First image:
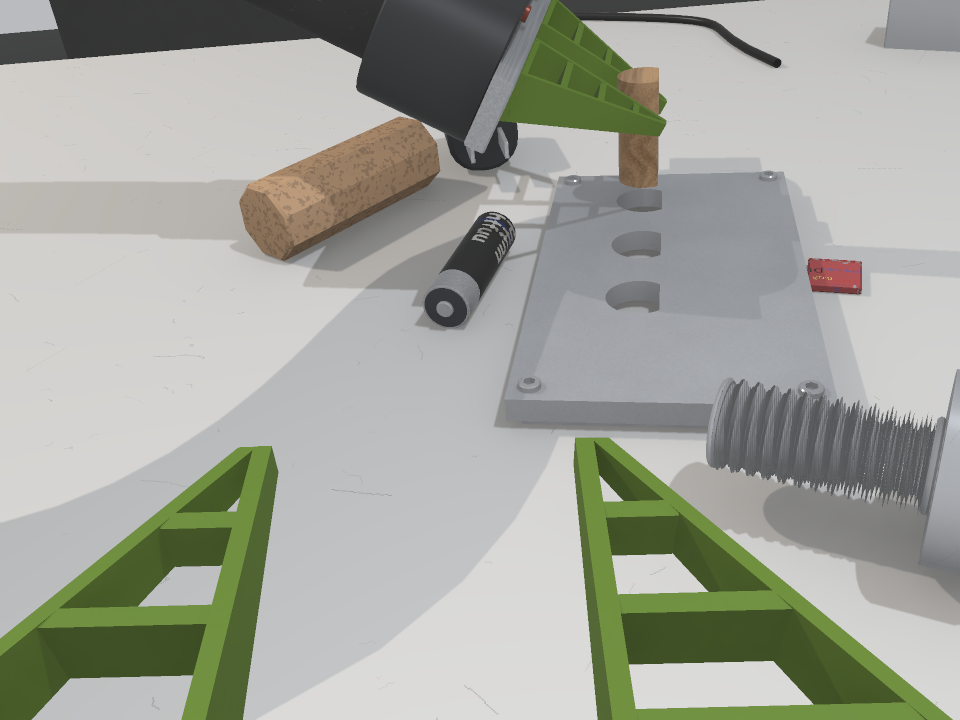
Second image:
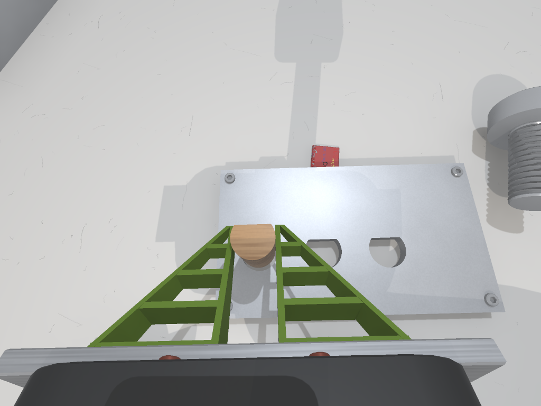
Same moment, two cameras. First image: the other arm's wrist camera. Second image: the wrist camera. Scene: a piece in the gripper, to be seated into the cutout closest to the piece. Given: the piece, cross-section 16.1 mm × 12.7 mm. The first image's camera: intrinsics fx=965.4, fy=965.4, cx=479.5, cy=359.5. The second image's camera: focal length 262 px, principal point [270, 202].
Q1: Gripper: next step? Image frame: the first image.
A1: It's lined up and straight, so slide it straight in.
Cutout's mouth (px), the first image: [644, 200]
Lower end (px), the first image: [643, 177]
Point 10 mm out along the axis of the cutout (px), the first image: [644, 171]
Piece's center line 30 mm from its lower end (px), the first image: [643, 87]
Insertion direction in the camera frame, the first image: [0.09, 0.83, 0.54]
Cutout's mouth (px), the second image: [259, 252]
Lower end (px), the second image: [258, 250]
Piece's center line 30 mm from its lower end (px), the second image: [253, 239]
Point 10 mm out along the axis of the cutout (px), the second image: [258, 249]
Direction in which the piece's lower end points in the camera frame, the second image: [0.02, 0.31, 0.95]
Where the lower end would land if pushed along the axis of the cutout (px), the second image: [259, 252]
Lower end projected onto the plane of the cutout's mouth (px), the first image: [643, 200]
